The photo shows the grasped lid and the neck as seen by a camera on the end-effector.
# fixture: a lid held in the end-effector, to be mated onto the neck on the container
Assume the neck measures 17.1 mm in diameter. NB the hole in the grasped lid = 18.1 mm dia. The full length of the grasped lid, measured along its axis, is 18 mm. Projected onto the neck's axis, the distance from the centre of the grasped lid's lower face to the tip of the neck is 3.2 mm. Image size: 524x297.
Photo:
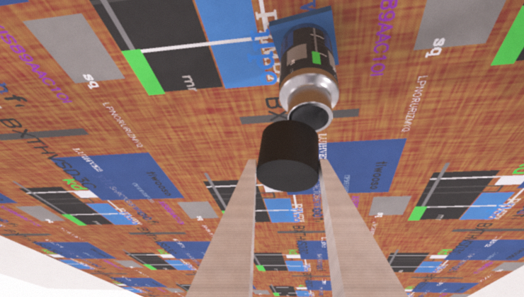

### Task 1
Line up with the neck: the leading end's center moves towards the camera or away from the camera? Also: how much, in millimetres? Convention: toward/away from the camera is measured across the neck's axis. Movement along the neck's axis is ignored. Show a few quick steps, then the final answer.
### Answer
Leading end at [290, 138], neck at [310, 118]
Gap along the axis ≈ 3.2 mm
Pushed straight on, it lands at [290, 132]
Its miss has a component of 12.6 px away from the camera
Scale that way ≈ 1.73 px/mm
Offset = 12.6 / 1.73 = 7.3 mm
=> 7.3 mm towards
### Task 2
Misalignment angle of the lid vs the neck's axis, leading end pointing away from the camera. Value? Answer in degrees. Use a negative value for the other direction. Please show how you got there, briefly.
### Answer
If it were straight, the lid would be seen about 50° from end-on
It's seen about 52° from end-on
Its rear end leans 52 - 50 = 2° away from the camera, so its leading end points towards the camera
=> -2
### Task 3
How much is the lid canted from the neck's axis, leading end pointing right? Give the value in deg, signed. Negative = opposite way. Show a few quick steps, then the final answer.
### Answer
Leading end at [290, 138]
10 mm back along its center line: [288, 159]
If it were straight, that would be at [289, 158]
The difference has a component of 1.7 px left
At about 2.68 px/mm, that's 1.7 / 2.68 = 0.6 mm
Its rear end leans asin(0.6 / 10) = 3° that way, so its leading end points right
=> 3
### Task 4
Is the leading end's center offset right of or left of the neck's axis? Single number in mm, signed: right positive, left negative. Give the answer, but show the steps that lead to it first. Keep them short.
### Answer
Leading end at [290, 138], neck at [310, 118]
Gap along the axis ≈ 3.2 mm
Pushed straight on, it lands at [290, 132]
Its miss has a component of 20.5 px left
Scale that way ≈ 2.56 px/mm
Offset = 20.5 / 2.56 = 8.0 mm
=> -8.0
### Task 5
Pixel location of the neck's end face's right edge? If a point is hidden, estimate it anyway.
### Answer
[333, 118]
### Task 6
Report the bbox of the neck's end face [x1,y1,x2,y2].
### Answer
[287, 102, 333, 133]
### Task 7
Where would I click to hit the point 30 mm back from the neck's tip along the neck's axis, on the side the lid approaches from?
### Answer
[314, 188]
